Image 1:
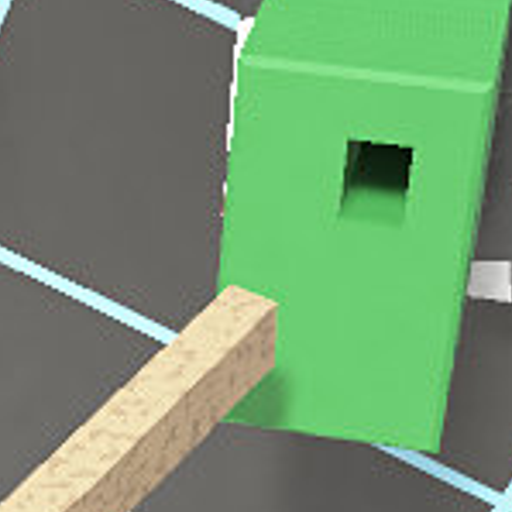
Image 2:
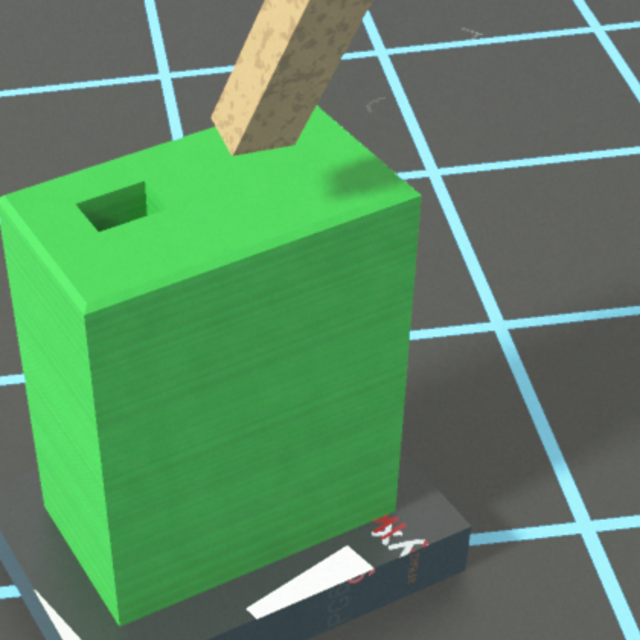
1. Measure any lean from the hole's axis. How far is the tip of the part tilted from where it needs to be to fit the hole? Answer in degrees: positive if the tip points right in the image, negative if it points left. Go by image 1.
+20°
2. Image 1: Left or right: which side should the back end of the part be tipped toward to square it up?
Right
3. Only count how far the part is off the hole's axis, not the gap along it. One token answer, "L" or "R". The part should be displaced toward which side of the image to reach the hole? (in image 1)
R
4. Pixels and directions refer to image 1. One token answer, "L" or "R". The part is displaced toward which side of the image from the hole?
L
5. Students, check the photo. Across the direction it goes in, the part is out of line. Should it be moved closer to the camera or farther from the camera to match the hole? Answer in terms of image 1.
Closer
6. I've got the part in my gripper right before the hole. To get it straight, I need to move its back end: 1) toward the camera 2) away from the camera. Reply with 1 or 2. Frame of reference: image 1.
1
